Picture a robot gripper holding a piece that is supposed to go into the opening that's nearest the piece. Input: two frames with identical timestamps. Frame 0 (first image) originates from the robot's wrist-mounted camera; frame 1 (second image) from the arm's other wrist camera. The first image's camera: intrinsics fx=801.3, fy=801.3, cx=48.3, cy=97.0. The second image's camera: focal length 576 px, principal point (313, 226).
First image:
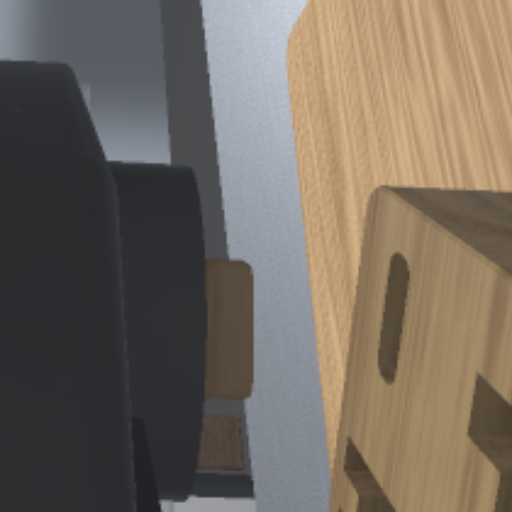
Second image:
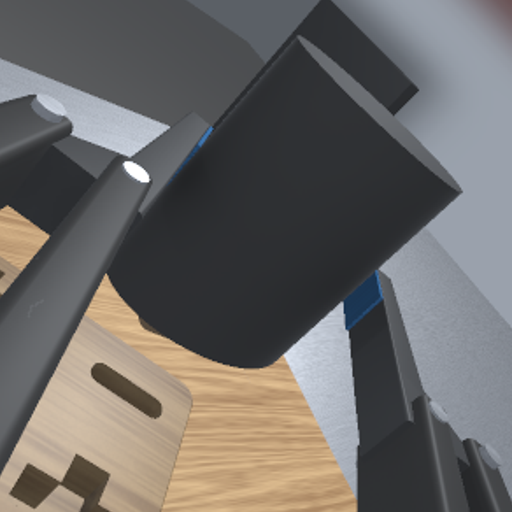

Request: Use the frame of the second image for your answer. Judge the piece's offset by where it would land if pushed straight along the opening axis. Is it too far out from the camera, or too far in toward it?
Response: Too far in toward the camera, 2.3 mm.
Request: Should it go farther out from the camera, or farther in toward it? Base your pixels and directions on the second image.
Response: Farther out from the camera, 2.3 mm.
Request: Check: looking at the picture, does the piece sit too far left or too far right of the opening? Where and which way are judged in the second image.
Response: Too far left
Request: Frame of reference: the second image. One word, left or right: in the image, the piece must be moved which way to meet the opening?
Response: right
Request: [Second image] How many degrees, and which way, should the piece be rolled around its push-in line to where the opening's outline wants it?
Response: 21° clockwise.
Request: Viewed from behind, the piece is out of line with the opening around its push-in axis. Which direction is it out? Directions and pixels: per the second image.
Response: Counterclockwise
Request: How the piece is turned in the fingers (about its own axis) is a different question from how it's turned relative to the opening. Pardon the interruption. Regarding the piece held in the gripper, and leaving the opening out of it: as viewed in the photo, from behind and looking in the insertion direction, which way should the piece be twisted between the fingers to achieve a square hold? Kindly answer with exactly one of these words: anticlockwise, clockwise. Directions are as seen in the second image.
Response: clockwise
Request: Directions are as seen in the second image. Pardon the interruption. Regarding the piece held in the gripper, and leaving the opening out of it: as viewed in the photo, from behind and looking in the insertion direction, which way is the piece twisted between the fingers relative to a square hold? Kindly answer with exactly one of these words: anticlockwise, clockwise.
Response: anticlockwise
